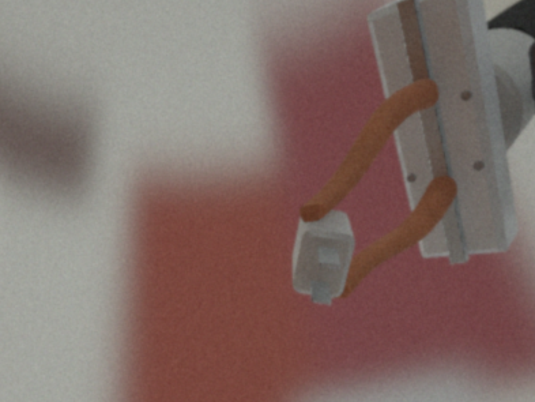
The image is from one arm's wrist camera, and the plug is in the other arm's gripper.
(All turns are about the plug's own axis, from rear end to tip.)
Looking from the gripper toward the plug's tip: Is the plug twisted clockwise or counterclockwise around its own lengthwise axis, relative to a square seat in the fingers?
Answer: Counterclockwise

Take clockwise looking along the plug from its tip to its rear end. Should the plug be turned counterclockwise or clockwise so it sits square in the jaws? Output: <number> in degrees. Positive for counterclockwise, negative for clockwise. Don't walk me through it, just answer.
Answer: +27

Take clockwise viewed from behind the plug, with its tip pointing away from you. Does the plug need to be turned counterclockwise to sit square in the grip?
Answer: No
